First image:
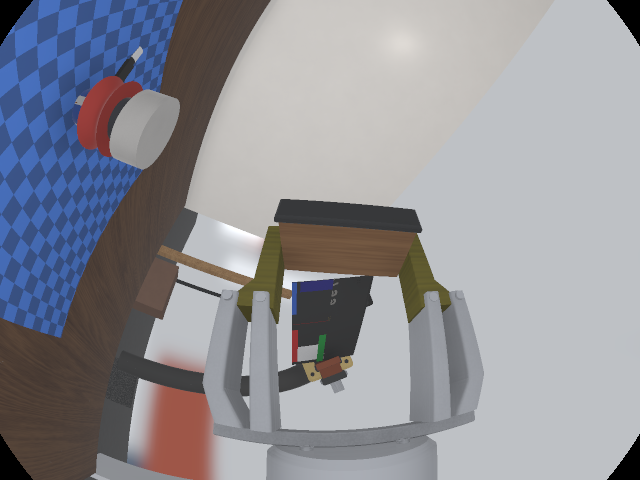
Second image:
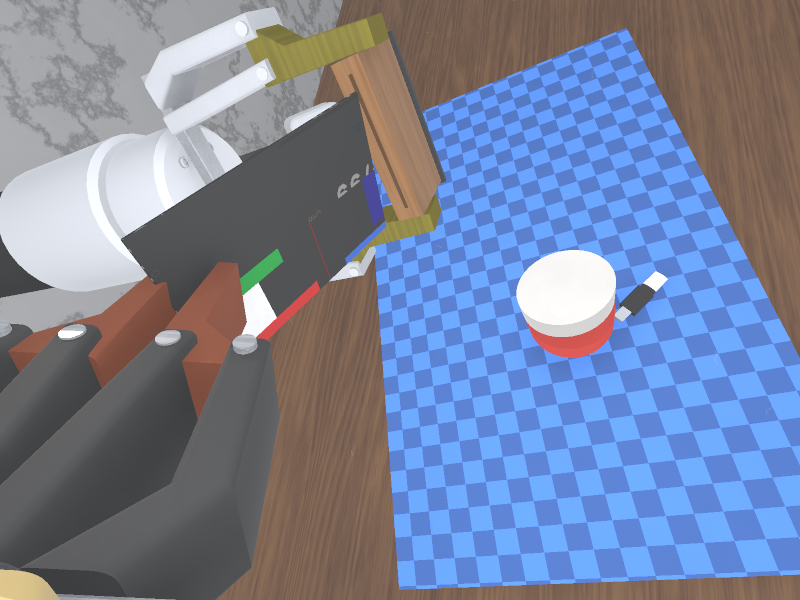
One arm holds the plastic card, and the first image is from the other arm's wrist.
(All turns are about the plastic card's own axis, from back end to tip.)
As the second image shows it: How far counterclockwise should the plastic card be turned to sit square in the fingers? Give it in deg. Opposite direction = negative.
-14
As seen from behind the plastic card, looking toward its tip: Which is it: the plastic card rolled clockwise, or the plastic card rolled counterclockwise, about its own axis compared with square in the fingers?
counterclockwise
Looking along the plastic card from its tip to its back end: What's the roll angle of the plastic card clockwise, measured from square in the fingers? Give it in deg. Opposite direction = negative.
14
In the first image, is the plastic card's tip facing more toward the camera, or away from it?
toward
